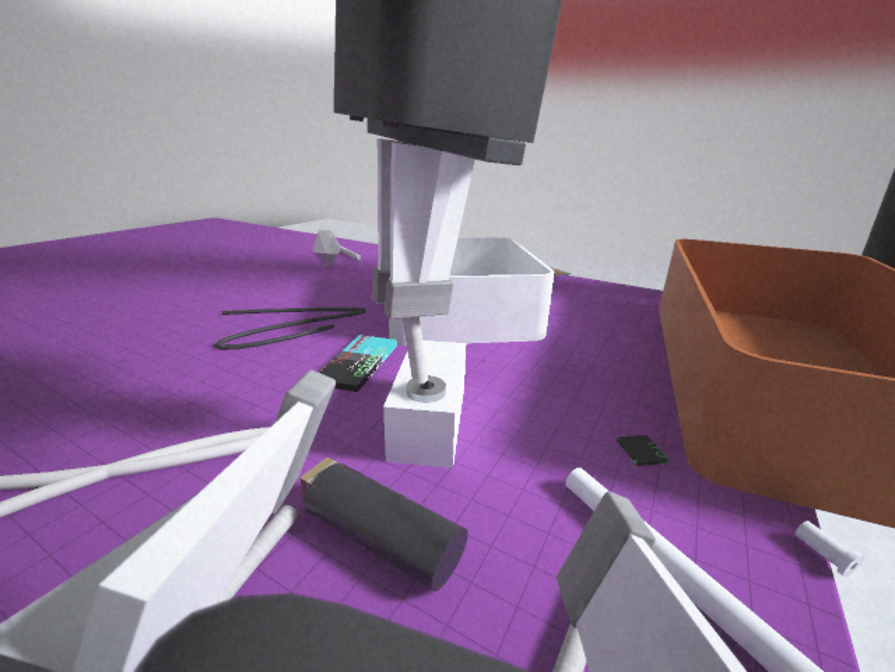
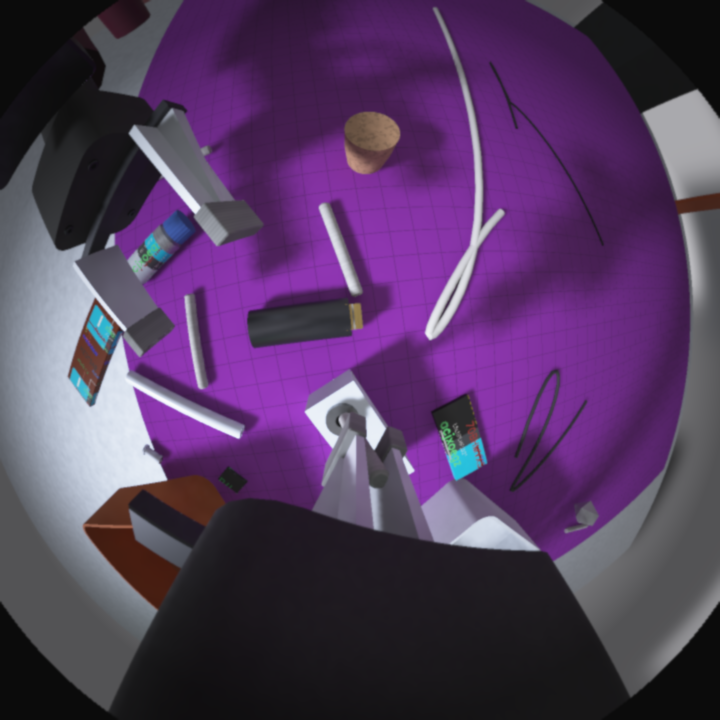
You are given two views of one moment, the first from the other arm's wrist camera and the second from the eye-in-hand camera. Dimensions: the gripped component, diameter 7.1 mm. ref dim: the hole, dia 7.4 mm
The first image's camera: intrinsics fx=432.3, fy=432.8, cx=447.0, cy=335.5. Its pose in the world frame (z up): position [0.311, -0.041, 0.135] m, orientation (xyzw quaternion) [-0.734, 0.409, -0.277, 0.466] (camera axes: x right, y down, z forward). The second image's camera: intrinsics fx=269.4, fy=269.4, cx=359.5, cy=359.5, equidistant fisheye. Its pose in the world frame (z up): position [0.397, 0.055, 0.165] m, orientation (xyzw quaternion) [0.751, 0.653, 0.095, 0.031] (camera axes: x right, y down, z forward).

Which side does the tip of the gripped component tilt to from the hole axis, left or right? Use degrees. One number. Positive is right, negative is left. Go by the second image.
-7
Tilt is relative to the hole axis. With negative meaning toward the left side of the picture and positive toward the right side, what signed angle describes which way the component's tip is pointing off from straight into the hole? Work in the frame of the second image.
-7°
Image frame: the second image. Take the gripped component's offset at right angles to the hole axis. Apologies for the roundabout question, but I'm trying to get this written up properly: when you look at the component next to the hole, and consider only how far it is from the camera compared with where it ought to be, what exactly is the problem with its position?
It's too close to the camera
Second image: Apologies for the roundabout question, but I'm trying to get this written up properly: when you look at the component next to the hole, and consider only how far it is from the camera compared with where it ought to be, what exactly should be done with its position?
Move it farther from the camera
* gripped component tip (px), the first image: (420, 381)
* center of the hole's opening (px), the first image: (426, 385)
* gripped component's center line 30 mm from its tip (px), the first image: (411, 319)
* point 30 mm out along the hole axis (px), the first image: (426, 324)
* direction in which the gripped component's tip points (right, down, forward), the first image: [0.11, 0.92, 0.39]
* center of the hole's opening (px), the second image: (342, 421)
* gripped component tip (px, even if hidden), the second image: (345, 418)
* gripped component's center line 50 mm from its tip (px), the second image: (370, 463)
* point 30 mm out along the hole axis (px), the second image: (345, 448)
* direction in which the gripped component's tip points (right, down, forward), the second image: [-0.22, -0.11, 0.97]
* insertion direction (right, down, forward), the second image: [-0.10, -0.17, 0.98]
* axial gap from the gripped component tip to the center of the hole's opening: 2.2 mm
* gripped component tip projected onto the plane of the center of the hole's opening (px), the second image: (345, 417)
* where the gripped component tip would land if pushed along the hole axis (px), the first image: (420, 386)
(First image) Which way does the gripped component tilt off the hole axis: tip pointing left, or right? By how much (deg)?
right, 7°
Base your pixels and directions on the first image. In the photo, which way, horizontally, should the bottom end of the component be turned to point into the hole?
Left
